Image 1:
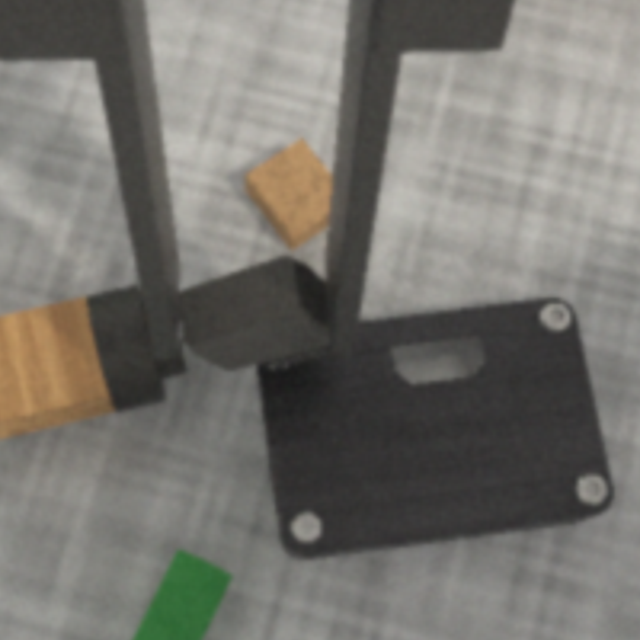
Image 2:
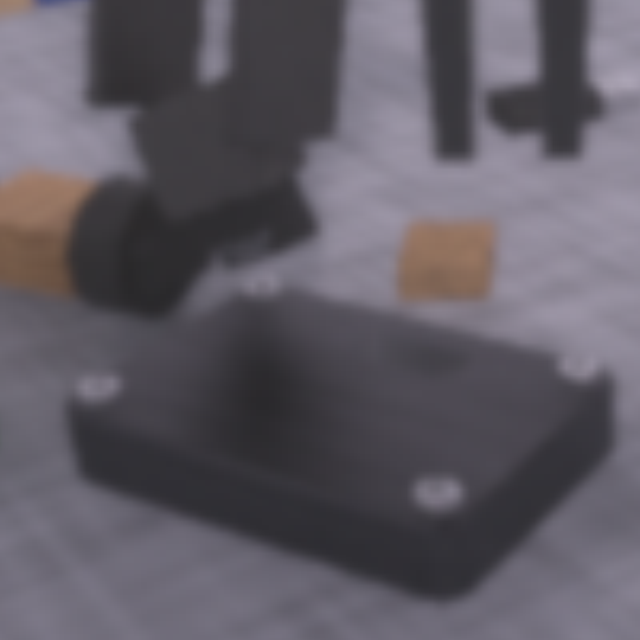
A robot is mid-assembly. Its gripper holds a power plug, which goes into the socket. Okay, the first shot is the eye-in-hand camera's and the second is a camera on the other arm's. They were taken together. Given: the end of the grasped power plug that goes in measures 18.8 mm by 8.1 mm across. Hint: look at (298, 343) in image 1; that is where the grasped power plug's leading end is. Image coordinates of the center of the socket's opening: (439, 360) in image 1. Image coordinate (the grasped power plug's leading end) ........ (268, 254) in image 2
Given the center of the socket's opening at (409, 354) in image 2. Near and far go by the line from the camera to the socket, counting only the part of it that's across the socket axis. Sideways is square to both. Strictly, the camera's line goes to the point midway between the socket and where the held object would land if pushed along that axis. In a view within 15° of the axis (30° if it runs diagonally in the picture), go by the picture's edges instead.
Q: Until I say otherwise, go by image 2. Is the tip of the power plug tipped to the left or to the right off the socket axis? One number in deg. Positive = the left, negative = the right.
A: -19.2
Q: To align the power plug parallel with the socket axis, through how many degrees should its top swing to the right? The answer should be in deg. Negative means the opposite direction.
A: +19.2
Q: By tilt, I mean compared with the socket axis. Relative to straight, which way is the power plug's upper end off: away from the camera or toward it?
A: Its upper end is off away from the camera.
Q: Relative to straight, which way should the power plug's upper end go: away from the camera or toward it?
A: Its upper end should go toward the camera.
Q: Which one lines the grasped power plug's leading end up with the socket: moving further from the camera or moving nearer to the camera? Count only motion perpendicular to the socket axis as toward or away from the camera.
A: Nearer
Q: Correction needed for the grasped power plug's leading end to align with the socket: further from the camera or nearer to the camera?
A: Nearer
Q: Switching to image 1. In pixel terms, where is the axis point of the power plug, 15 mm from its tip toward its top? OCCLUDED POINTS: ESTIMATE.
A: (268, 323)
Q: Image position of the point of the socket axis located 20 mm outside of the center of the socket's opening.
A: (459, 327)
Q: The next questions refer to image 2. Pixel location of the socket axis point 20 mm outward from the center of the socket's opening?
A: (401, 235)
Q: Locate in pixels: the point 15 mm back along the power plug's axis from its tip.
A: (228, 169)
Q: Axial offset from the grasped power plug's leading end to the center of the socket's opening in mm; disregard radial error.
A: 8 mm
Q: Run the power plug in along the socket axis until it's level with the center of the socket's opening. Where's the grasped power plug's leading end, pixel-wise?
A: (273, 301)
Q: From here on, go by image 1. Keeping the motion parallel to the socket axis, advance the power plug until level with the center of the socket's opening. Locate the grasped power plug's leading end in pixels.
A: (296, 356)
